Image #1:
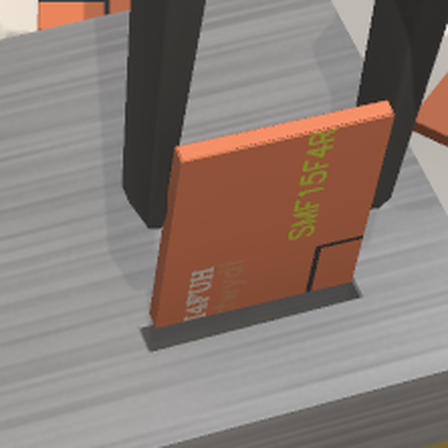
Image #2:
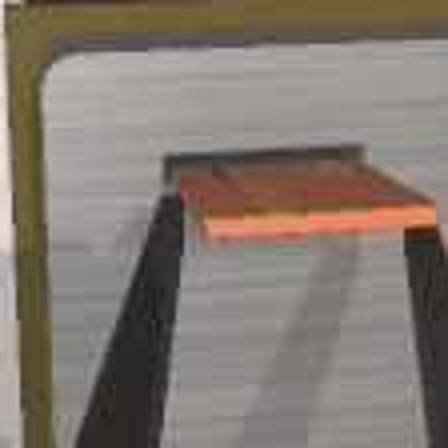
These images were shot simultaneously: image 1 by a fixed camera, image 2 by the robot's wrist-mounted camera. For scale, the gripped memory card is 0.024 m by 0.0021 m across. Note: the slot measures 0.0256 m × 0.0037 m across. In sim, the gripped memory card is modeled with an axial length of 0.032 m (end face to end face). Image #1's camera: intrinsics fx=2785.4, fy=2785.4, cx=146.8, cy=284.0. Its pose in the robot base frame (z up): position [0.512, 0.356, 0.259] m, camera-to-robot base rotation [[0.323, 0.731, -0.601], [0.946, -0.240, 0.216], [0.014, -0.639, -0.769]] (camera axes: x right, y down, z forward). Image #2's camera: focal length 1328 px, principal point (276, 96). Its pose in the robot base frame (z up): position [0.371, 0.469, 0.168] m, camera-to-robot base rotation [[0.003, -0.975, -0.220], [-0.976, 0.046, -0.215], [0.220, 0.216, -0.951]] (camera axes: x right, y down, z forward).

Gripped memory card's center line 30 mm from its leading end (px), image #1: (283, 141)
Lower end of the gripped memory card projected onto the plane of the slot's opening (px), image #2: (263, 168)
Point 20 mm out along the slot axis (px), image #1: (258, 195)
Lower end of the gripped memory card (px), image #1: (251, 298)
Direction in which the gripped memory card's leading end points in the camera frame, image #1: [-0.08, 0.56, 0.83]
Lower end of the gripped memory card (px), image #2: (266, 172)
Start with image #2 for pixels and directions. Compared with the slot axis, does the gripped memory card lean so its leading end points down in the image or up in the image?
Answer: Down
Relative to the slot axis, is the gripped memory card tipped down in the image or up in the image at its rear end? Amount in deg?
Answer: Up, 7 deg
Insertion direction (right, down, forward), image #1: [-0.01, 0.64, 0.77]
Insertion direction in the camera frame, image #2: [-0.22, -0.22, 0.95]
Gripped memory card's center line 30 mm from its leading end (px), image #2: (319, 218)
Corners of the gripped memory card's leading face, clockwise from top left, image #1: (149, 314), (345, 268), (351, 282), (154, 329)
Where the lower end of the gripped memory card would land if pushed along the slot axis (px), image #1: (250, 307)
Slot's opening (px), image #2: (265, 164)
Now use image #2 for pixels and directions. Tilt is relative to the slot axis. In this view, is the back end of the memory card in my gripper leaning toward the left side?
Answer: Yes
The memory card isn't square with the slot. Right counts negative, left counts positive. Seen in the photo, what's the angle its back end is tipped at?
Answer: 2°
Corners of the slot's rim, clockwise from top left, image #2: (163, 156), (363, 145), (362, 172), (163, 184)
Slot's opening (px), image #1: (250, 311)
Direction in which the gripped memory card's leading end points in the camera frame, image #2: [-0.19, -0.10, 0.98]
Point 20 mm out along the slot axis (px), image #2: (303, 212)
